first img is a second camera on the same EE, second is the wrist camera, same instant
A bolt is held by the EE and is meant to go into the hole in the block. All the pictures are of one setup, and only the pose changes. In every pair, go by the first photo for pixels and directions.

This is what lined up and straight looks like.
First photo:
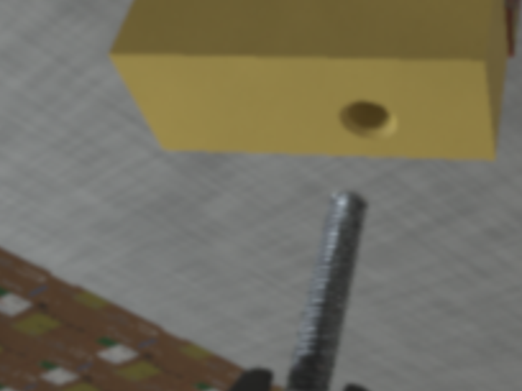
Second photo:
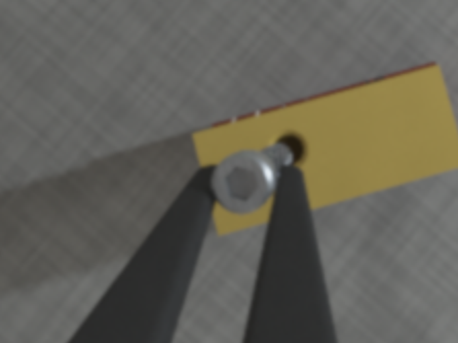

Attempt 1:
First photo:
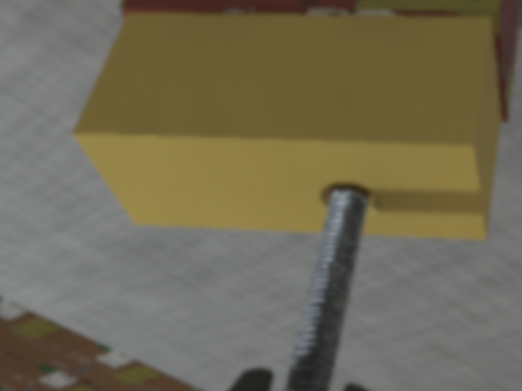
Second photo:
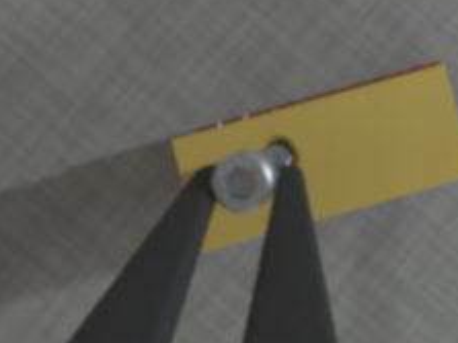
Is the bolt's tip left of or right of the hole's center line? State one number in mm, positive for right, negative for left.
-0.1

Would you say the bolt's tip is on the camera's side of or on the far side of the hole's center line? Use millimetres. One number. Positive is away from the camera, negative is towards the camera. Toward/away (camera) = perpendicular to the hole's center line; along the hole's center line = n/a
0.0

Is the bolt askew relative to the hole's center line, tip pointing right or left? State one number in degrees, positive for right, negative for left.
0

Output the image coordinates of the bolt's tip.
x=349, y=200
